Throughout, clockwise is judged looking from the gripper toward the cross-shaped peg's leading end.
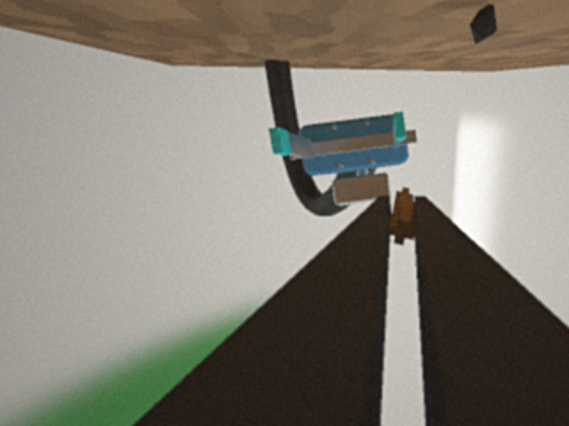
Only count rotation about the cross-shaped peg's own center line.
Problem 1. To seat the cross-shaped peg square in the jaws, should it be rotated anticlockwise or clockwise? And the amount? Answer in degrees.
anticlockwise, 13 deg
